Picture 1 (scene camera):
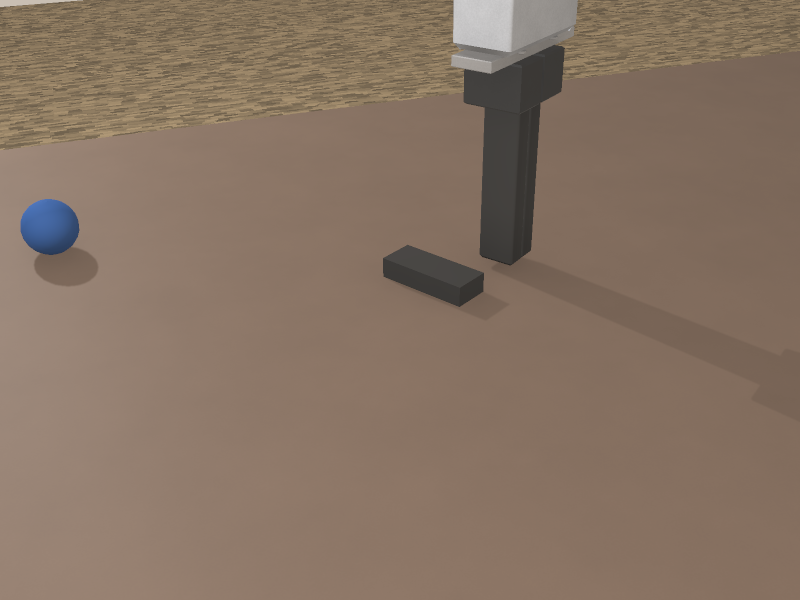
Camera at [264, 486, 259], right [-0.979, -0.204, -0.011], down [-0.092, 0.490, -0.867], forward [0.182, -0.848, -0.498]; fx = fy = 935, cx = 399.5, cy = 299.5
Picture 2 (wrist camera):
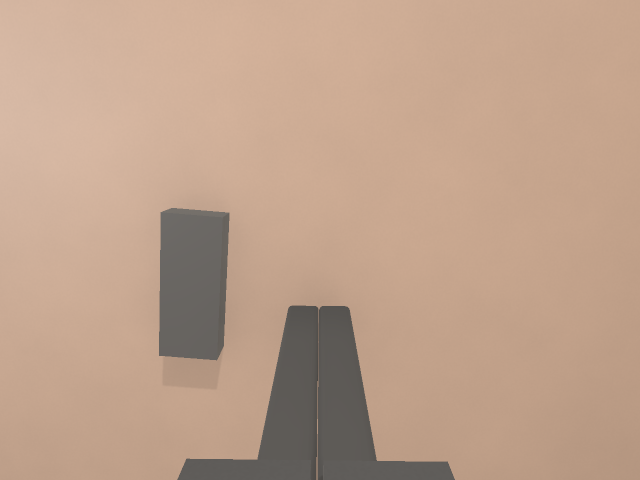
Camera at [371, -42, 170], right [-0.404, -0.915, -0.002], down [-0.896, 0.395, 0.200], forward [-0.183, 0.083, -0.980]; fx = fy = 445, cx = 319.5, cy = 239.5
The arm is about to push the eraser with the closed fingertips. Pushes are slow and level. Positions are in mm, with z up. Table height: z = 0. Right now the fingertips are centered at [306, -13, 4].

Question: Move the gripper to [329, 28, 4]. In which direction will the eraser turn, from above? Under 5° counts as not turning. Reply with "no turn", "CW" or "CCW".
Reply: CW
